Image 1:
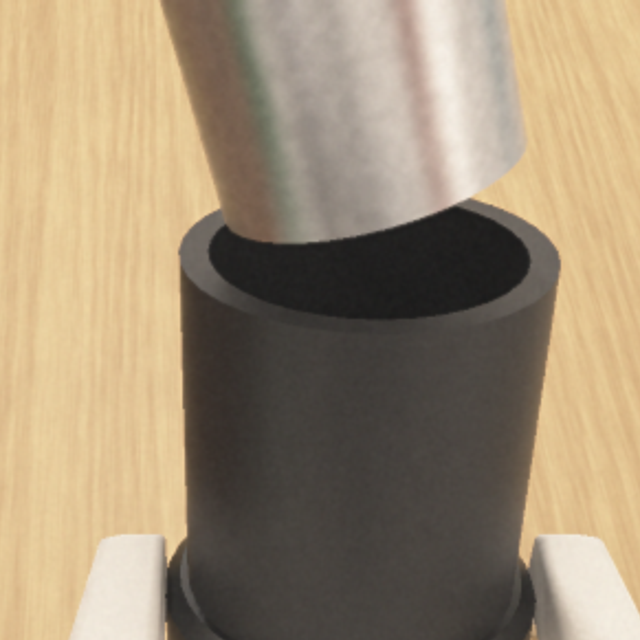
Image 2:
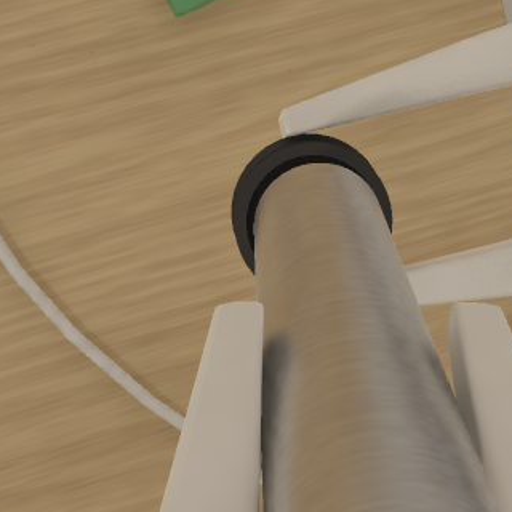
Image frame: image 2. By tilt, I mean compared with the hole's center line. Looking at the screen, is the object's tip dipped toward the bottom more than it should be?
No
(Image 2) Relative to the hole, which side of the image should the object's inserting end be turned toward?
Right
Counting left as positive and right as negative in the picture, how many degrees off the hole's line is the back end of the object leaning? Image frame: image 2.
-2°
